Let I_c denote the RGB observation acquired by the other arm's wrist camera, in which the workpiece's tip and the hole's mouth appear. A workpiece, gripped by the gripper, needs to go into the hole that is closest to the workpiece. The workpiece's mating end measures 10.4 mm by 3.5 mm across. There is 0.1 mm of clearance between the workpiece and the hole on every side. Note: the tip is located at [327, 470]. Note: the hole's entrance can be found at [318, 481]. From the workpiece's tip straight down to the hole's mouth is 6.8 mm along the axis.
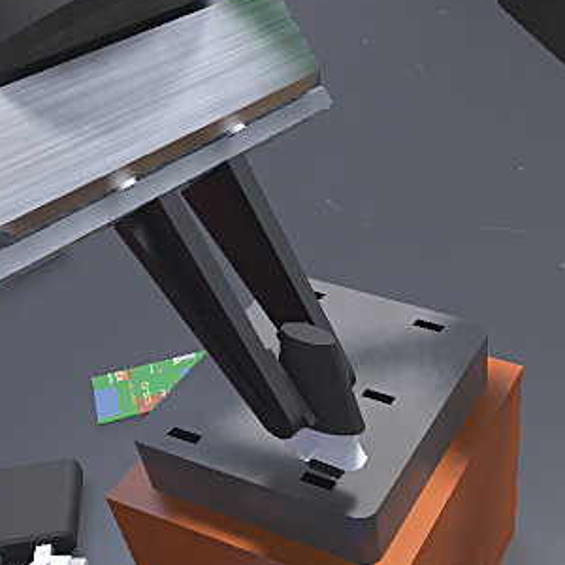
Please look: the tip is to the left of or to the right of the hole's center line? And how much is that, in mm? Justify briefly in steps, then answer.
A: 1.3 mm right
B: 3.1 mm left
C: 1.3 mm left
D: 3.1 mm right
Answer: Tip at [327, 470], hole at [318, 481]
Gap along the axis ≈ 6.8 mm
Pushed straight in, it lands at [330, 485]
Its miss has a component of 10.7 px right
Scale that way ≈ 3.46 px/mm
Offset = 10.7 / 3.46 = 3.1 mm
Answer: D

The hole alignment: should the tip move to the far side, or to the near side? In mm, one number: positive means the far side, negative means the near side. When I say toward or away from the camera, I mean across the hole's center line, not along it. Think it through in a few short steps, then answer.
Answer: Tip at [327, 470], hole at [318, 481]
Gap along the axis ≈ 6.8 mm
Pushed straight in, it lands at [330, 485]
Its miss has a component of 6.5 px to the near side
Scale that way ≈ 2.57 px/mm
Offset = 6.5 / 2.57 = 2.5 mm
Answer: 2.5

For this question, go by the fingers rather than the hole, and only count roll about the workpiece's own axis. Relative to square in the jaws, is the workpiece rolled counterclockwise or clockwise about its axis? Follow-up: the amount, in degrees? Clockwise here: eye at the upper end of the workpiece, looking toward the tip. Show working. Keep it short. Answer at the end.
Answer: Across its tip, its midline runs from [313, 464] to [342, 475]
Square in the fingers, that would run from [314, 462] to [340, 477]
So it's rolled about 9° counterclockwise
Answer: Counterclockwise, 9°

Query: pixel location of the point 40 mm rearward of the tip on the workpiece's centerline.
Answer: [312, 363]

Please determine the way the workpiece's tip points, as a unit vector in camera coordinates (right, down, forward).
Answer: [0.00, 0.73, 0.68]

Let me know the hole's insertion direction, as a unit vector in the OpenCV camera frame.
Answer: [0.02, 0.71, 0.71]

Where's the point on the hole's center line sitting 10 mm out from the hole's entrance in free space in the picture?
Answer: [314, 458]

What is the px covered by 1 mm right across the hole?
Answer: 3.5

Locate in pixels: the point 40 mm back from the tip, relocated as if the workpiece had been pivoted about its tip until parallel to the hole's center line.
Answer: [309, 366]

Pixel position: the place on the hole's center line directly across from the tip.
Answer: [315, 465]
